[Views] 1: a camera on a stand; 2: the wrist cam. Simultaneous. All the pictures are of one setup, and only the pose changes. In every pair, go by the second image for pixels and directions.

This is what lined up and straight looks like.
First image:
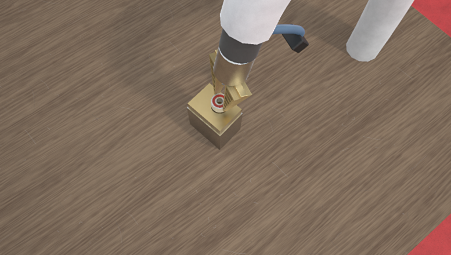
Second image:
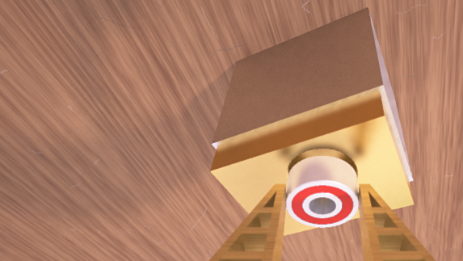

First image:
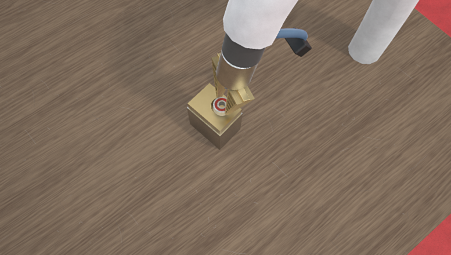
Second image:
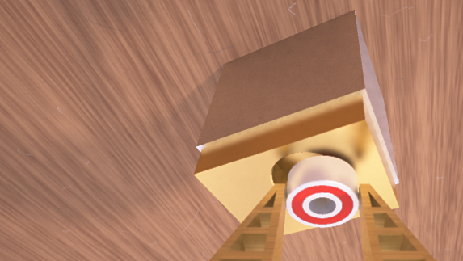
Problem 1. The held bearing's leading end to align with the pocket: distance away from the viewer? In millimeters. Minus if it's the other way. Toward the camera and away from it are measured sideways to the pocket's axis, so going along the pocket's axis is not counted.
1
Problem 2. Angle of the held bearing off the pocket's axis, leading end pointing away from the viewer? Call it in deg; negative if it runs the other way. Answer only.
0
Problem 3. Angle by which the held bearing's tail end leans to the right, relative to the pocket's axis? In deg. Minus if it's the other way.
0
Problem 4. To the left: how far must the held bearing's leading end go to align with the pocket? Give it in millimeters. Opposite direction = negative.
8

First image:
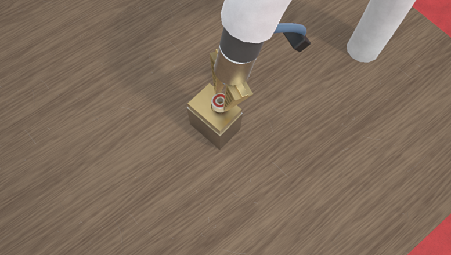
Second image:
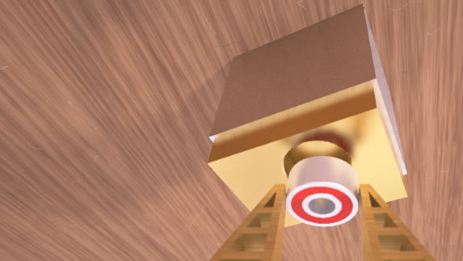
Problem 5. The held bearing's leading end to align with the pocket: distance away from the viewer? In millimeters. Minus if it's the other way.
1
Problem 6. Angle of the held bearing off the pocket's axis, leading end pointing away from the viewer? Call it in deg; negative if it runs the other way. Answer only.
-2
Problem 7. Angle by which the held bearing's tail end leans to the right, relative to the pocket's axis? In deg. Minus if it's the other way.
-3
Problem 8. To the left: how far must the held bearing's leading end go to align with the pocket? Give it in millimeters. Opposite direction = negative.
3

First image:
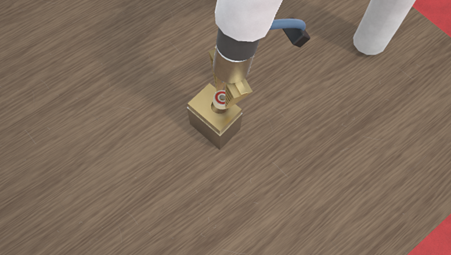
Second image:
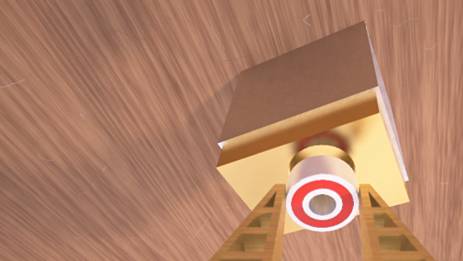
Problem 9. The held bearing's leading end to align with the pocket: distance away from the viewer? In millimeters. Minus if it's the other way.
4
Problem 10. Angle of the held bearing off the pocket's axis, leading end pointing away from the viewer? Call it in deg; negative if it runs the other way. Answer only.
8
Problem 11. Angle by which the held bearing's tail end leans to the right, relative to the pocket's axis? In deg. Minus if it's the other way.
0
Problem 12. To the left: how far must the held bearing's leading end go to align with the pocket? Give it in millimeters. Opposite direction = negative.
0
